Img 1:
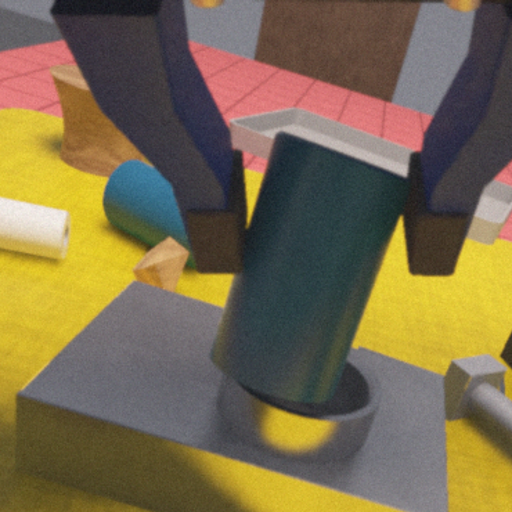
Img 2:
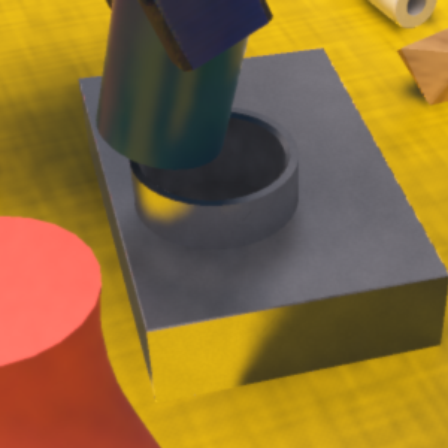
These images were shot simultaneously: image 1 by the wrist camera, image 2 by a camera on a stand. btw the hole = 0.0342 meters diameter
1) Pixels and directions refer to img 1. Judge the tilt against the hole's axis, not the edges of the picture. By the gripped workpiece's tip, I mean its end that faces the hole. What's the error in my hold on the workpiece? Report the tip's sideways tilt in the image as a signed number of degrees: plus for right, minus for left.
-3°
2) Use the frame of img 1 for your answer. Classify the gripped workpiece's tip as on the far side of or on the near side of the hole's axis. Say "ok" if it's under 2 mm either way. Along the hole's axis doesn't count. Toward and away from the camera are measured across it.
near side
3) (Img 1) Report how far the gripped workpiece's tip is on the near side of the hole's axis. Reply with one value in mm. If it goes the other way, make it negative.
11.0
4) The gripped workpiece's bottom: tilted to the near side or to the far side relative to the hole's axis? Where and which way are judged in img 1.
near side
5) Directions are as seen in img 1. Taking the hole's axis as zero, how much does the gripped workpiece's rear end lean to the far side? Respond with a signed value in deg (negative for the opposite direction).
13
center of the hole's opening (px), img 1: [305, 371]
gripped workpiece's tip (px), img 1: [272, 372]
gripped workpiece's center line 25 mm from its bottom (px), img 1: [307, 270]
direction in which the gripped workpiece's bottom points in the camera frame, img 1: [-0.33, 0.88, 0.34]
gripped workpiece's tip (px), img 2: [160, 130]
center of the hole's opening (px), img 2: [214, 153]
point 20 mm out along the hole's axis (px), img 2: [210, 80]
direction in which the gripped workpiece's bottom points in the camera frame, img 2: [-0.29, 0.68, 0.67]
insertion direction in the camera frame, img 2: [-0.05, 0.69, 0.72]
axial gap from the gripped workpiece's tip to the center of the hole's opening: 3.7 mm
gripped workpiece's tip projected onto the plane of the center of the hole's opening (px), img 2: [161, 143]
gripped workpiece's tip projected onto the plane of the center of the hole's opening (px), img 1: [269, 385]
